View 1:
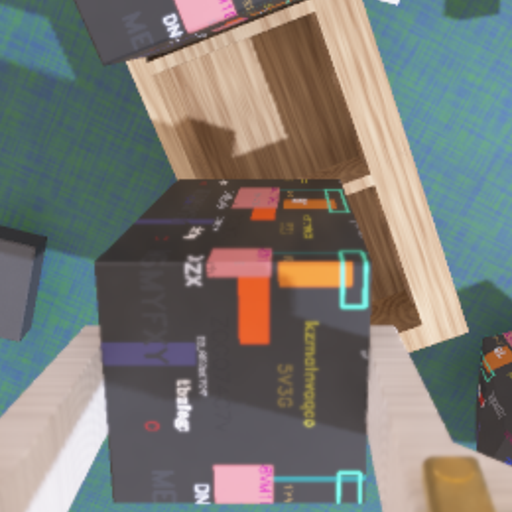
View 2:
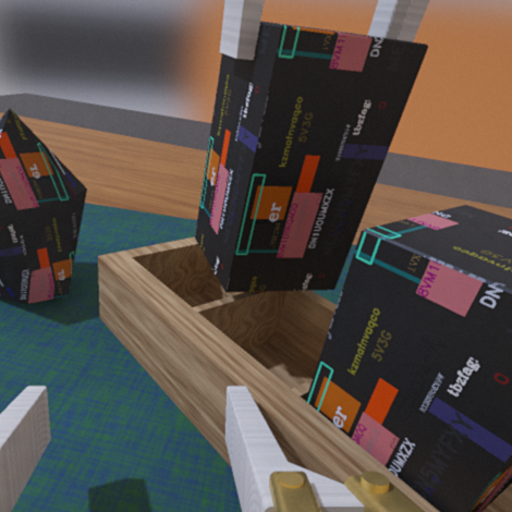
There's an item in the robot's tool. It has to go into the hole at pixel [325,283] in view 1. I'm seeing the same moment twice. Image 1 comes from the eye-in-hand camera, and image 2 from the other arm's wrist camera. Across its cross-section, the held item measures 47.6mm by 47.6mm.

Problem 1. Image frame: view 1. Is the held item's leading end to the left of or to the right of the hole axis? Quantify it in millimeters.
left, 20 mm

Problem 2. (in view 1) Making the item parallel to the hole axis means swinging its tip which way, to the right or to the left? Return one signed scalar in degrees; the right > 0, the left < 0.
-1

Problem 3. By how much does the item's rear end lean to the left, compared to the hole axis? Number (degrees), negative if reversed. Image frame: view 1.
+1

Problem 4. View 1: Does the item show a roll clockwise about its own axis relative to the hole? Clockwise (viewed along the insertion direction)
yes

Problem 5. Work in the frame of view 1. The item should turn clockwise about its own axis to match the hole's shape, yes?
no

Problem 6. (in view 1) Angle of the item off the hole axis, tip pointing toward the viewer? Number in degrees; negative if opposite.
-3

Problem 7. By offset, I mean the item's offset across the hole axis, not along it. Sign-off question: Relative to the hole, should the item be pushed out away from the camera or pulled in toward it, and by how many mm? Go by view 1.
Out away from the camera, 14 mm

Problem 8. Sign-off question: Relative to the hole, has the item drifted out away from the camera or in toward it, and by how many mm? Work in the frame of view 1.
In toward the camera, 14 mm
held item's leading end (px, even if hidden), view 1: (260, 256)
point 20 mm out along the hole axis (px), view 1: (330, 308)
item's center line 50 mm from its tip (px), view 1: (249, 317)
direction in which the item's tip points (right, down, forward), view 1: [0.00, -0.25, 0.97]
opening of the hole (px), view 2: (205, 269)
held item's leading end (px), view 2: (259, 262)
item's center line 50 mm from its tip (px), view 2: (289, 144)
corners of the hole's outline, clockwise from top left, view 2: (131, 257), (215, 240), (283, 281), (192, 307)
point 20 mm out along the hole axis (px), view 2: (210, 228)
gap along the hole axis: 8 mm
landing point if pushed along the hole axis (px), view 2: (256, 279)
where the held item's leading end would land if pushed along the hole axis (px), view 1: (260, 247)

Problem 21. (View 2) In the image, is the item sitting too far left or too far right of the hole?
Right
